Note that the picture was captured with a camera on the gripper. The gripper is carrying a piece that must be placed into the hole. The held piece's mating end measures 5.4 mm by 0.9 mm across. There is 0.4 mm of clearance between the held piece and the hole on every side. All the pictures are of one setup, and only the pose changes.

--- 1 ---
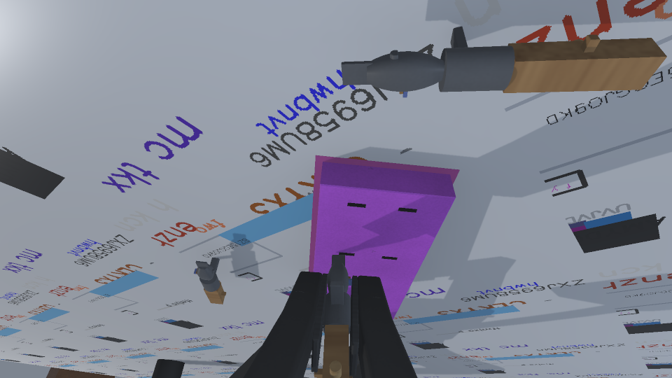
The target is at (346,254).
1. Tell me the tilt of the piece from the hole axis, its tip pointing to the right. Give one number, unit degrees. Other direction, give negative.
-1

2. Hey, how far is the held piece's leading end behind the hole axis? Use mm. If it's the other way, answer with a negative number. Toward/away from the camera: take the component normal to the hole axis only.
0

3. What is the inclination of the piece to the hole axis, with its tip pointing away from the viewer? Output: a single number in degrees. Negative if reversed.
13

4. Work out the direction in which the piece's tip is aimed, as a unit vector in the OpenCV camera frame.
[0.02, -0.56, 0.83]

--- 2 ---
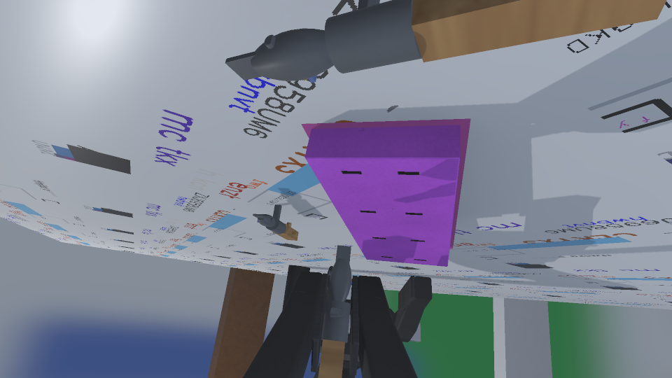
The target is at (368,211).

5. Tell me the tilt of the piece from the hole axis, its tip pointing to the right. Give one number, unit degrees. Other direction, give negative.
-2

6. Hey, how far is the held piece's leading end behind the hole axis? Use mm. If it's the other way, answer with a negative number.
4

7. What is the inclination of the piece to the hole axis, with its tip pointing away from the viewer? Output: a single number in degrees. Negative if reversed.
1

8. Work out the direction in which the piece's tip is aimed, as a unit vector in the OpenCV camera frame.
[0.12, -0.89, 0.45]

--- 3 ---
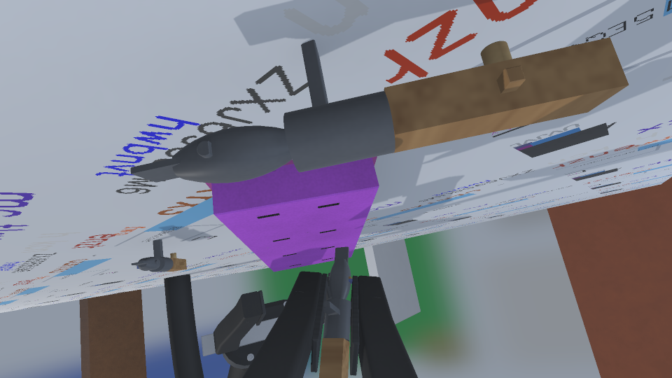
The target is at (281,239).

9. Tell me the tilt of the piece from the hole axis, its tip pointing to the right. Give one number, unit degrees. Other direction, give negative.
15

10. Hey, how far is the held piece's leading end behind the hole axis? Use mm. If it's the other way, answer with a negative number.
8

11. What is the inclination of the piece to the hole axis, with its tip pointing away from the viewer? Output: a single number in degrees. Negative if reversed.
13

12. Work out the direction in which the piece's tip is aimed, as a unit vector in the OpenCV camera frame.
[0.07, -0.83, 0.56]
